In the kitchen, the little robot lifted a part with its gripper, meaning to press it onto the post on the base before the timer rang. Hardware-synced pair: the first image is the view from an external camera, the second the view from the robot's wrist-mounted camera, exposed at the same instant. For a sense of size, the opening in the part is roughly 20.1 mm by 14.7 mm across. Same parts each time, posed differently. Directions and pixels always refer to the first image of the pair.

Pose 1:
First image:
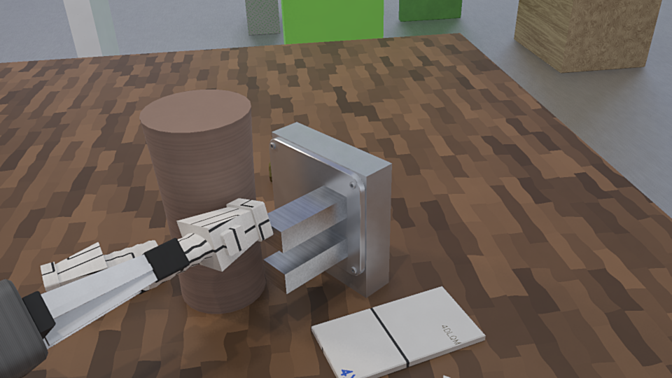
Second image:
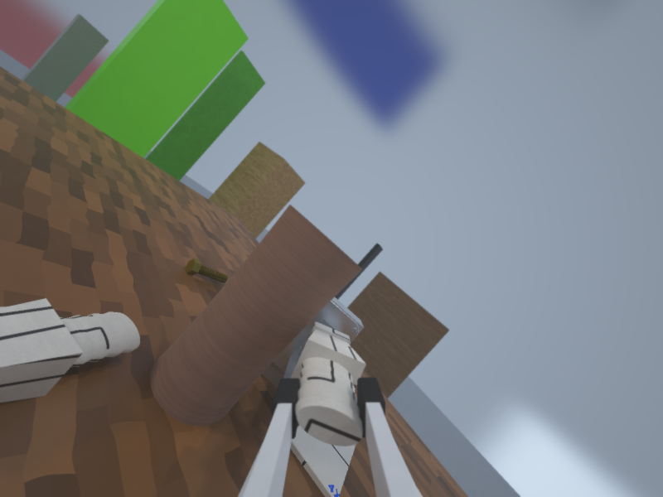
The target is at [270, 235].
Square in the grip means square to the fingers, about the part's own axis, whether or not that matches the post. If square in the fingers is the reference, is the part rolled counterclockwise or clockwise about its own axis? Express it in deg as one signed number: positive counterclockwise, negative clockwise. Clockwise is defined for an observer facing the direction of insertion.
-25

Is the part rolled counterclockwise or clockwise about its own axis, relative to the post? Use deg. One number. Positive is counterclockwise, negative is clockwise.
17

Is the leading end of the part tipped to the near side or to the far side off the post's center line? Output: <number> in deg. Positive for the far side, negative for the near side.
2

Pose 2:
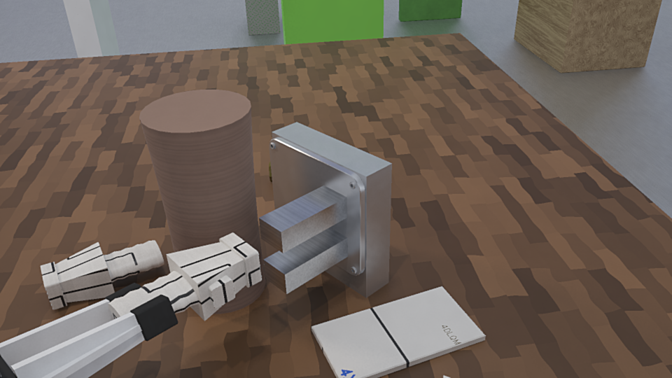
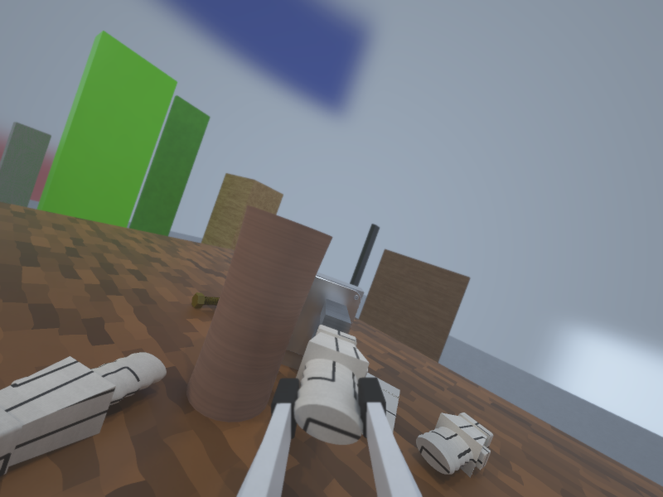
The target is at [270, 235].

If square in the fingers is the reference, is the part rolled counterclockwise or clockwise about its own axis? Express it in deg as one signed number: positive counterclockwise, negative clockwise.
-20

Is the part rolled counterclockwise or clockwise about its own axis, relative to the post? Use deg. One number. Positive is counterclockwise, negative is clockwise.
1

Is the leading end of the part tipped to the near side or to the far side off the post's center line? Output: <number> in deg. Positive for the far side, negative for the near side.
-2
